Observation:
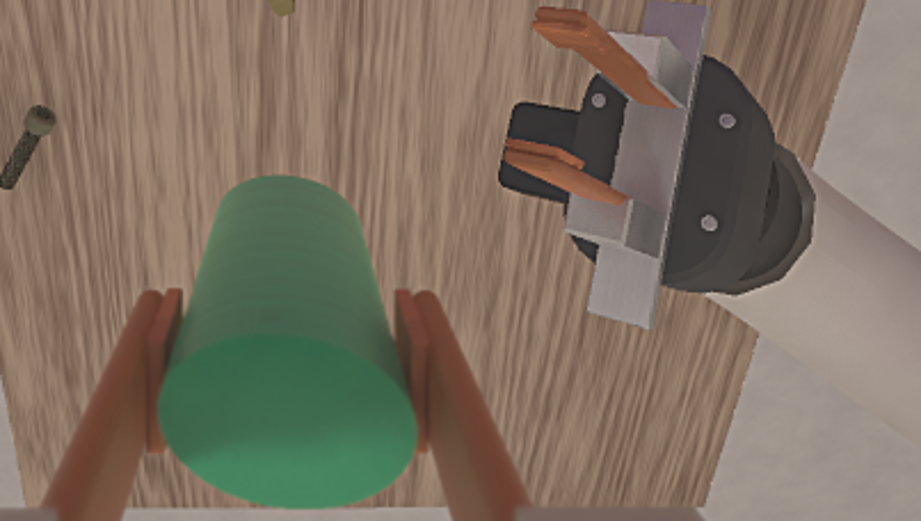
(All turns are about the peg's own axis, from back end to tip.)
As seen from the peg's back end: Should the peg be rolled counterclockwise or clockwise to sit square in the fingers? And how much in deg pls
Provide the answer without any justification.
Counterclockwise, 10°

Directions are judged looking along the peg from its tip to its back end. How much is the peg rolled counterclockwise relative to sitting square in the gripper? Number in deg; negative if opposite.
10

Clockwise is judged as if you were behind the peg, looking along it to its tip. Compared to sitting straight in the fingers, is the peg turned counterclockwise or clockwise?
Clockwise

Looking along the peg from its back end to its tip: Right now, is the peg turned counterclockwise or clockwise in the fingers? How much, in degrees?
Clockwise, 10°
